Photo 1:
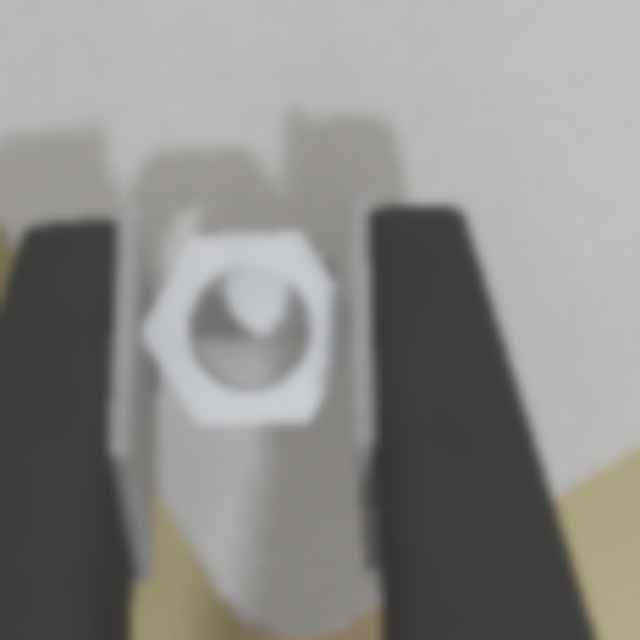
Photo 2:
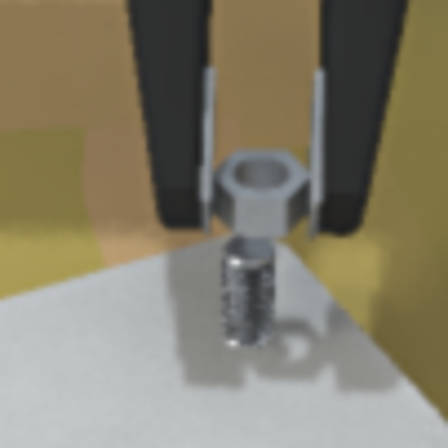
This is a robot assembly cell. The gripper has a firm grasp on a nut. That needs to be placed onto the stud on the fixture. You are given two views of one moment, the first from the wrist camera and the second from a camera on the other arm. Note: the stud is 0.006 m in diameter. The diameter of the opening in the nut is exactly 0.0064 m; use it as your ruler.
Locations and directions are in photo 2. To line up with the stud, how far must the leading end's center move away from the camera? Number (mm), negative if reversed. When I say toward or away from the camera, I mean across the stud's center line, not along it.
-2.3
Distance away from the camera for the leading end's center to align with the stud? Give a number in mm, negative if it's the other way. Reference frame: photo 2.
-2.3
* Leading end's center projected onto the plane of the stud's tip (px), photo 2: x=259, y=236
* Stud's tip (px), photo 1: x=275, y=284
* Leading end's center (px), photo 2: x=260, y=213
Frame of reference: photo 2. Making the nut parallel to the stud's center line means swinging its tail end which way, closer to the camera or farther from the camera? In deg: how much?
0°
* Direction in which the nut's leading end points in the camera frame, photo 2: [-0.03, 0.73, 0.68]
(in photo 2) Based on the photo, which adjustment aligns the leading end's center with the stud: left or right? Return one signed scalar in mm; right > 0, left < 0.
-1.1
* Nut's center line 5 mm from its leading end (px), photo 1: x=249, y=329
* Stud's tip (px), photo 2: x=249, y=248
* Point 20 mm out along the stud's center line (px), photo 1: x=256, y=282
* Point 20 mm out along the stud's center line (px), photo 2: x=254, y=89
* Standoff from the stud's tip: 3.1 mm
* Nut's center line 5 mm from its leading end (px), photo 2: x=261, y=174
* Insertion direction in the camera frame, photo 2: [-0.04, 0.73, 0.68]
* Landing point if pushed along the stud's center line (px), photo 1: x=257, y=327
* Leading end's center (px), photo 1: x=254, y=327
